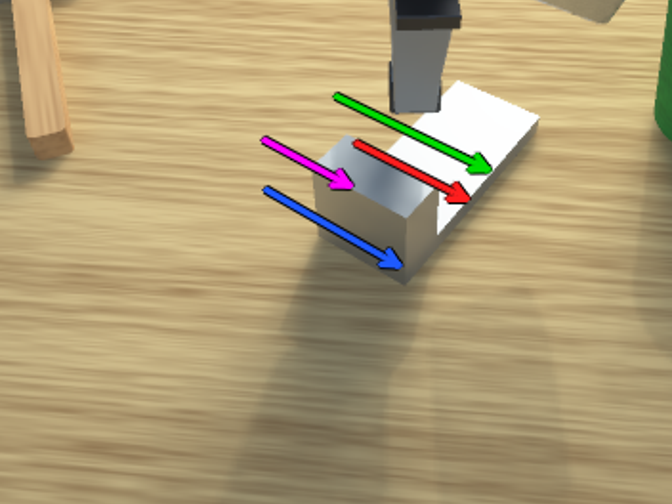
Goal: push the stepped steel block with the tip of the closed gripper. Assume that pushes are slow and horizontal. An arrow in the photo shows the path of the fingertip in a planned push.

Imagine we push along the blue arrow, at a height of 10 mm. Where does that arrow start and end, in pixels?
From [266, 189] to [398, 265]

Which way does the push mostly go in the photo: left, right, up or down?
right

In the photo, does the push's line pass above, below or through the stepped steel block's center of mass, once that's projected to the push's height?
Below it

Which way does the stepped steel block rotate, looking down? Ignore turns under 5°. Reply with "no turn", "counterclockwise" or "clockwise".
counterclockwise
